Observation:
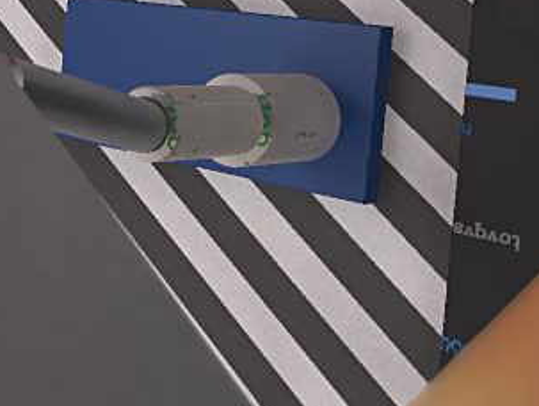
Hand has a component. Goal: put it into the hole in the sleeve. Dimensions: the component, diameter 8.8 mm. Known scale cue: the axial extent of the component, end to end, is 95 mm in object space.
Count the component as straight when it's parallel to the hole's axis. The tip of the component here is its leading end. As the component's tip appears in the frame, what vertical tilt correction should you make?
Tip tilted up
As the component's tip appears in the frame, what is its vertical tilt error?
Tip tilted down
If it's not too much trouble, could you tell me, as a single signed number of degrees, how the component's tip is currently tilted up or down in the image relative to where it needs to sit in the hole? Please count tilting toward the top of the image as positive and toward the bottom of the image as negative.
-10°
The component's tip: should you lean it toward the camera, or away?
toward
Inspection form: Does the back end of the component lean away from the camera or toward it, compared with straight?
The back end leans 9° toward the camera.
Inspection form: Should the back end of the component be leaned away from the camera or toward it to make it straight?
The back end should be leaned 9° away from the camera.
